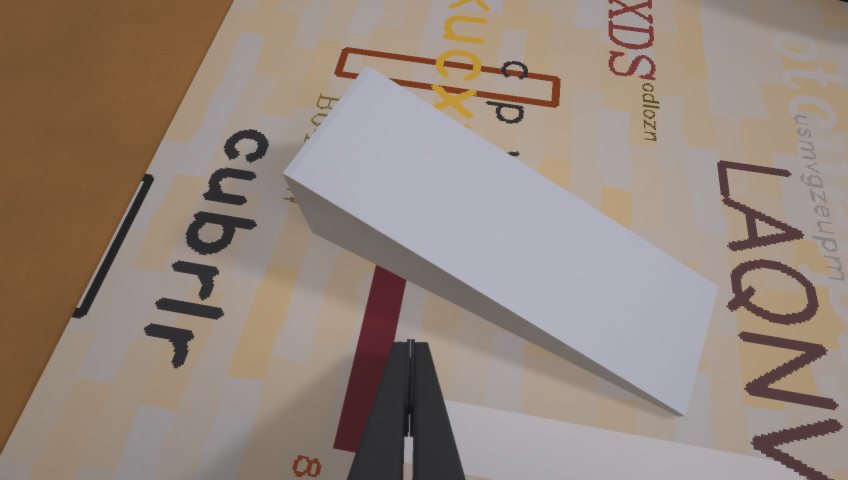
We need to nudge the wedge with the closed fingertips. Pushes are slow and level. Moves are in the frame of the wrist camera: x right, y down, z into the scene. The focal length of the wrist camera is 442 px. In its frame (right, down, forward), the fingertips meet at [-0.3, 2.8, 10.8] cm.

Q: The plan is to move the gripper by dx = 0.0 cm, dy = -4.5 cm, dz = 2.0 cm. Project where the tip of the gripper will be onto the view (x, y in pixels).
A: [414, 182]

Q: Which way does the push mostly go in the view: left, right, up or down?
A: up

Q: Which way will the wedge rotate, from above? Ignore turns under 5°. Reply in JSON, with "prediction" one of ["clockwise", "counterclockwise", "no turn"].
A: {"prediction": "clockwise"}

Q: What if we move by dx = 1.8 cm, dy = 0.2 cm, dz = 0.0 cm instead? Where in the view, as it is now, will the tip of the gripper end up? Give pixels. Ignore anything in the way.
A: [482, 362]
